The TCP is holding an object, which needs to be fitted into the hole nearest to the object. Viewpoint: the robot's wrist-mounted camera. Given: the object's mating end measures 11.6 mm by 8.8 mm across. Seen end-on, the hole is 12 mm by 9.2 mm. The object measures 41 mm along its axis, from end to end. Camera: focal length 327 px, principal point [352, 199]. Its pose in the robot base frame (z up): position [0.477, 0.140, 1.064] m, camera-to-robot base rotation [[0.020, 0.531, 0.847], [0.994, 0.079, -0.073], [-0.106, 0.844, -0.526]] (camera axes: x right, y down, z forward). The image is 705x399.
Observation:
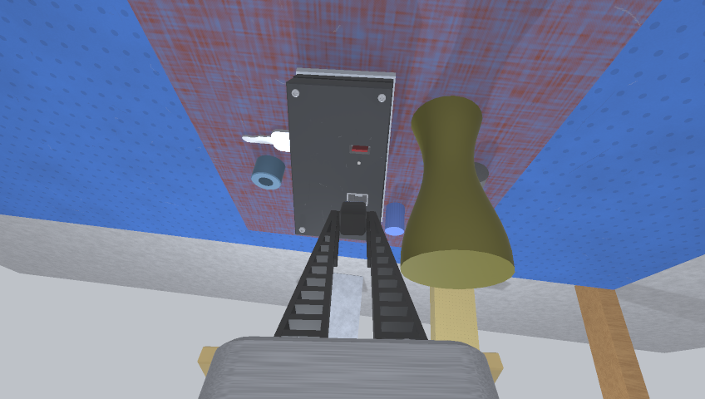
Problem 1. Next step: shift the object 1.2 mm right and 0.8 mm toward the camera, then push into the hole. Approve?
No. Tilt the object's tail end 17° away from the camera, pivoting on its tip. Then make that move, and guide it straight in.

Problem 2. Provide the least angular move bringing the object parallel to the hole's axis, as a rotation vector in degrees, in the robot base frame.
[3, 17, 2]
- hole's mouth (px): [357, 199]
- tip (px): [354, 206]
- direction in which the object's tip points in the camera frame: [0.02, -0.21, 0.98]
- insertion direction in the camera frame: [0.10, -0.48, 0.87]
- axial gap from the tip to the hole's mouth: 8.1 mm
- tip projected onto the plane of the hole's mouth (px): [355, 200]
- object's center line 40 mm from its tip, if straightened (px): [346, 244]
